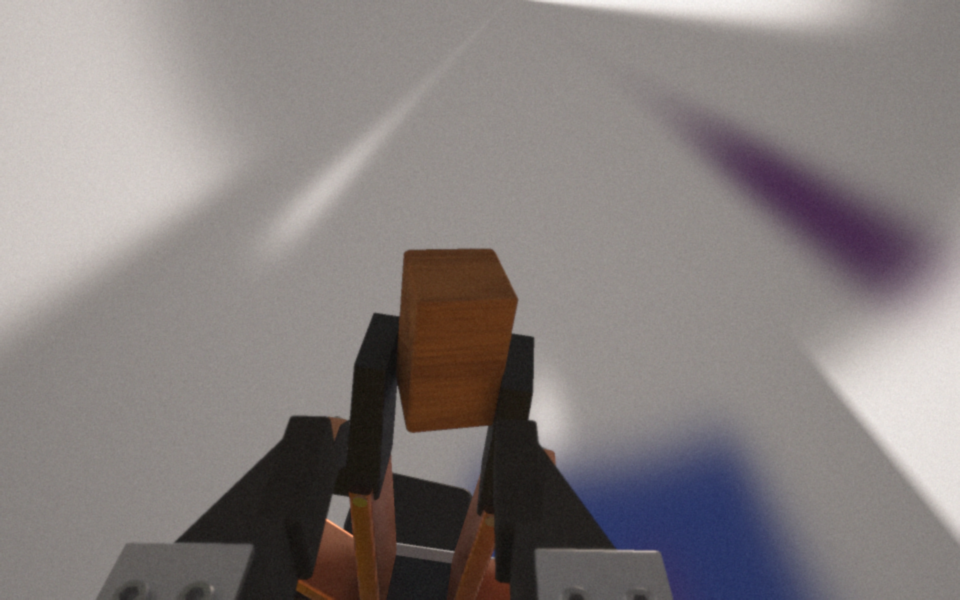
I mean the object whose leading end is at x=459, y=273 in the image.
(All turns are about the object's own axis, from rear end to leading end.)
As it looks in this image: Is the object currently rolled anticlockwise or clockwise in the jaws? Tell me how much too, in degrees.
18° anticlockwise
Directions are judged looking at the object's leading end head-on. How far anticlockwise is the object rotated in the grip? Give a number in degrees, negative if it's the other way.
+18
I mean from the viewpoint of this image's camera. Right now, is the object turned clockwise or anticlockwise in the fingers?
Anticlockwise
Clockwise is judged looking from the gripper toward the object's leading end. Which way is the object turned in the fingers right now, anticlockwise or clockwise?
Clockwise
